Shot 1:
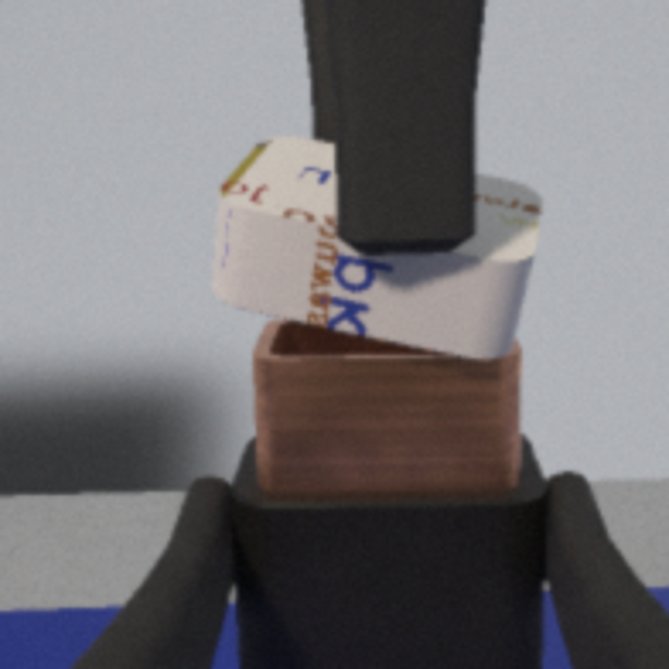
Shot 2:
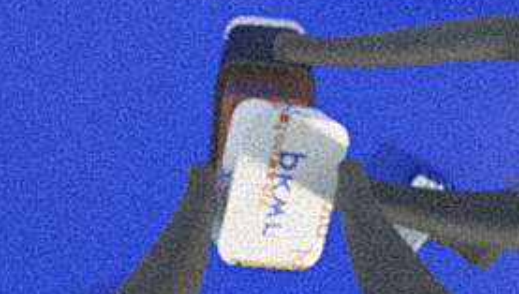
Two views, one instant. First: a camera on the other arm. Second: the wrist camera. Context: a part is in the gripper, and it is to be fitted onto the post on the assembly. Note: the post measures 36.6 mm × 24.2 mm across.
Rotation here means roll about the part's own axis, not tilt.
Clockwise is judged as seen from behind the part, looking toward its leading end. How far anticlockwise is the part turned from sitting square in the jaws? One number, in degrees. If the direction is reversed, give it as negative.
-15
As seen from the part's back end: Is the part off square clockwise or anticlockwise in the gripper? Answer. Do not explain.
clockwise
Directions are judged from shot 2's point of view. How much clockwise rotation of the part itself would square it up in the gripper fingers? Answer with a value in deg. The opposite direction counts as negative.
-15
